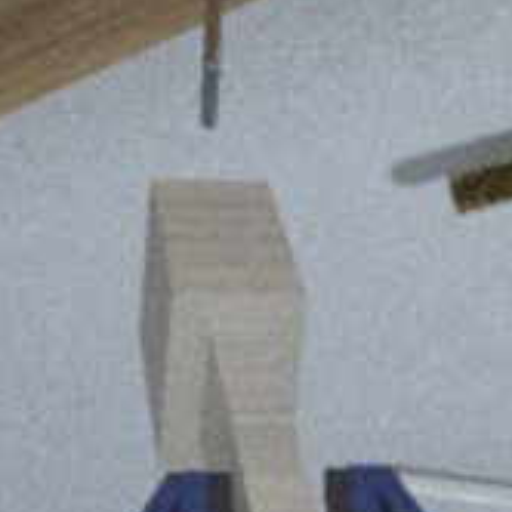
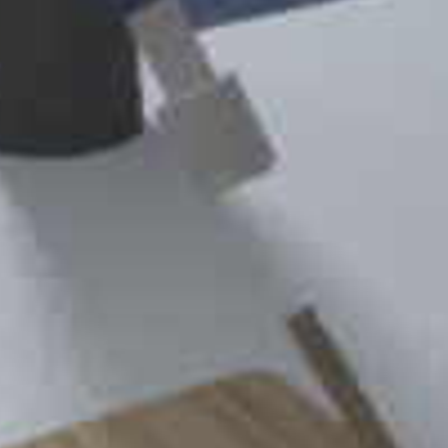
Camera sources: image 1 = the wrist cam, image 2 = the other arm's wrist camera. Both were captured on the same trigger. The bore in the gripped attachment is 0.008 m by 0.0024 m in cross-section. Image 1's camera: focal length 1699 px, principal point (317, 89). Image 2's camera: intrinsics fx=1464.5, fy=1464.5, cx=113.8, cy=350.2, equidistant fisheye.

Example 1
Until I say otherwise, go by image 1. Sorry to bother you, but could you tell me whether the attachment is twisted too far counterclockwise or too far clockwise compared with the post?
Clockwise
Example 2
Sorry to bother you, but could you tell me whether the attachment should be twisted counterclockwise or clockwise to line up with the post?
Counterclockwise
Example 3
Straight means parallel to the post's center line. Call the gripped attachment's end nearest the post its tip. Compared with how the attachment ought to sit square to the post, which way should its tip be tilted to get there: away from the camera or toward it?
Away from the camera
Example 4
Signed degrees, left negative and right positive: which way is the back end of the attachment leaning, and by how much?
+8°
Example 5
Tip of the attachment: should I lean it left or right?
Right.
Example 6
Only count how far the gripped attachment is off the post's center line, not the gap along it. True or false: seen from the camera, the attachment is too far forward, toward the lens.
False
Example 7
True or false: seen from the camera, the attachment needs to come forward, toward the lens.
True
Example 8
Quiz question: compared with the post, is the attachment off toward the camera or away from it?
Away from it
